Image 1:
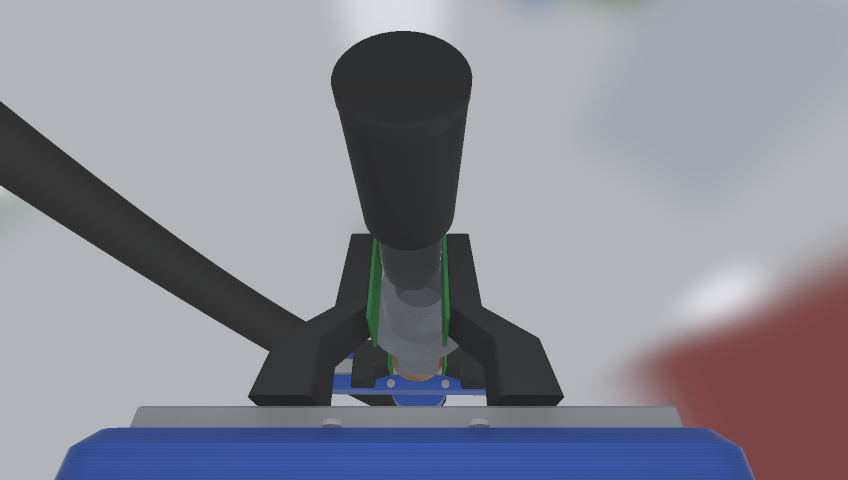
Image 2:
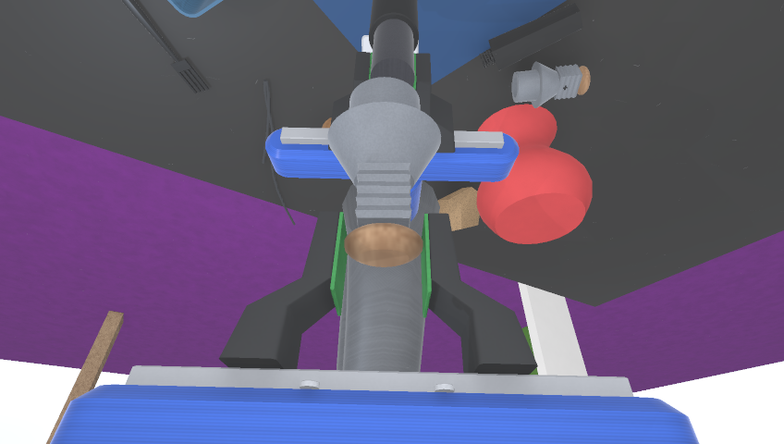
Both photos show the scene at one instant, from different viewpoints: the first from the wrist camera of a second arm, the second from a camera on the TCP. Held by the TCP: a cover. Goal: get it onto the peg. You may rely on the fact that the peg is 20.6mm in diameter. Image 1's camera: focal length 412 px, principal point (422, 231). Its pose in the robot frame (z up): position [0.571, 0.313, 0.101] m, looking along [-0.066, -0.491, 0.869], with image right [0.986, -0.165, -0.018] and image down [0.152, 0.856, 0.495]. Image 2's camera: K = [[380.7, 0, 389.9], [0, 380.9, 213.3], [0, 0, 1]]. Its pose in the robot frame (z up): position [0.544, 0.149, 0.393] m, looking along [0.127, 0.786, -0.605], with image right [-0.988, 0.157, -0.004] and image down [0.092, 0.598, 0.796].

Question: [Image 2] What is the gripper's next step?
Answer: Swing the cover's rear end 10 deg towards the camera, pivoting on its leading end. Shift the cover 3 mm right and 1 mm towards the camera. Then guide it straight on.
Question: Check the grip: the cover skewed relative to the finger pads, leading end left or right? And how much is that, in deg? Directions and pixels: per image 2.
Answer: left, 1 deg
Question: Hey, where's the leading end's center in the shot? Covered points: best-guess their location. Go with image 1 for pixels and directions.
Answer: (420, 284)
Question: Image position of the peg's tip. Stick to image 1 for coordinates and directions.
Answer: (411, 263)
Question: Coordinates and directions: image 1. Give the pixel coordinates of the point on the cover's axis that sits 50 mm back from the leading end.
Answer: (418, 339)
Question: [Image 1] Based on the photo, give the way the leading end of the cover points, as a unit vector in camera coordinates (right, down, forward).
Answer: [0.02, -0.64, -0.77]
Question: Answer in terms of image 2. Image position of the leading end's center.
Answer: (384, 103)
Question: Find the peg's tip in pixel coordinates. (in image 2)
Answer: (392, 78)
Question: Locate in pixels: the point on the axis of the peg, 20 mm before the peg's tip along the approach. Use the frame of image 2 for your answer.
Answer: (391, 105)
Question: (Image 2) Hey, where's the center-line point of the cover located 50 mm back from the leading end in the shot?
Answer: (384, 204)
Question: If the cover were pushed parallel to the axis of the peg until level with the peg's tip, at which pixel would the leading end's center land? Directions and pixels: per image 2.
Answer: (385, 80)
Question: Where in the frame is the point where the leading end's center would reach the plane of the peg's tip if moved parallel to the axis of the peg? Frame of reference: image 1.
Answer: (419, 266)
